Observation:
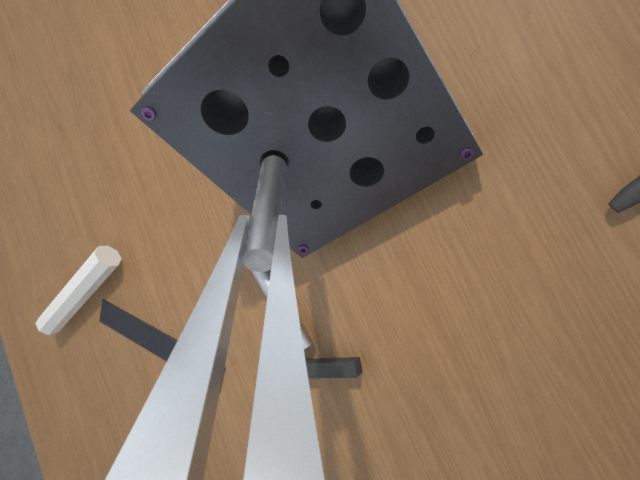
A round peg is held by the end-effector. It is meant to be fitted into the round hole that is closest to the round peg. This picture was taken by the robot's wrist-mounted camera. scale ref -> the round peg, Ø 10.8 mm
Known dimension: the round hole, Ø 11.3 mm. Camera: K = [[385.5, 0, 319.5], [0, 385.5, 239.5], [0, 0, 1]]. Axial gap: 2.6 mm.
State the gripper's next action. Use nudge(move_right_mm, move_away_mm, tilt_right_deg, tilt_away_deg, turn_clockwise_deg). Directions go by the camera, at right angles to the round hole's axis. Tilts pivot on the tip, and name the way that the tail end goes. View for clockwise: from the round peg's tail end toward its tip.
nudge(0.0, 0.0, 0, 0, 0)
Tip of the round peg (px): [274, 166]
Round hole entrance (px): [274, 163]
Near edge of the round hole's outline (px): [276, 152]
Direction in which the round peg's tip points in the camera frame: [0.00, -0.68, 0.74]
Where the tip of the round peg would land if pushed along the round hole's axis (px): [274, 163]
